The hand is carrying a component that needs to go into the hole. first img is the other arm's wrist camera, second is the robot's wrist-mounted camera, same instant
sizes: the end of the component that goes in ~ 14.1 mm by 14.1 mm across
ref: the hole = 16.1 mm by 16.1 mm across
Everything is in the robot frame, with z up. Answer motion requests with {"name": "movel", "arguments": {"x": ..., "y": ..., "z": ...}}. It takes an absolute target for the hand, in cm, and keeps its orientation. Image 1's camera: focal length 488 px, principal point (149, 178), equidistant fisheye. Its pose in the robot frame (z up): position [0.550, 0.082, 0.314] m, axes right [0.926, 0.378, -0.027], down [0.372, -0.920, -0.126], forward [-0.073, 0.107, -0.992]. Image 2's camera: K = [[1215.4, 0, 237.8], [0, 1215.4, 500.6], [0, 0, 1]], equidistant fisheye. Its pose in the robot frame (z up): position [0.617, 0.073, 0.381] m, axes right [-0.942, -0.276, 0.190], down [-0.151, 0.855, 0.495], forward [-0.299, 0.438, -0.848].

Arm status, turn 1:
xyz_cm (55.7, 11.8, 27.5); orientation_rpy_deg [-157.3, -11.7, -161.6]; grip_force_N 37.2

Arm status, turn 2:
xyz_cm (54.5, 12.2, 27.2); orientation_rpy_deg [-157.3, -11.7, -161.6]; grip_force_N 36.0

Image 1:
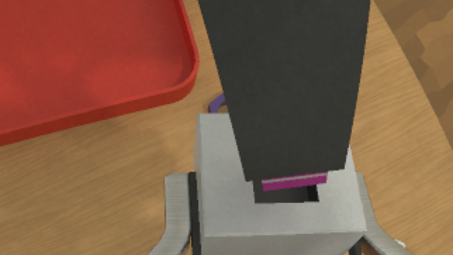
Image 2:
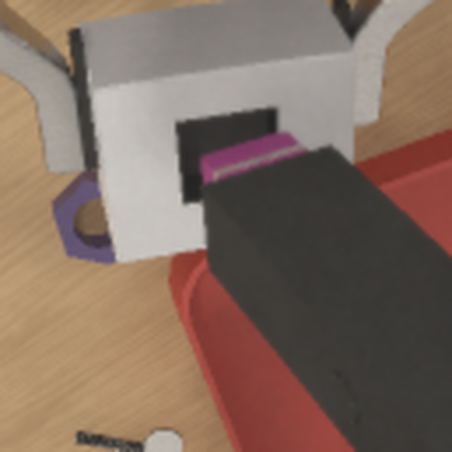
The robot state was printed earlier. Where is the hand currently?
(54.5, 12.2, 27.2)
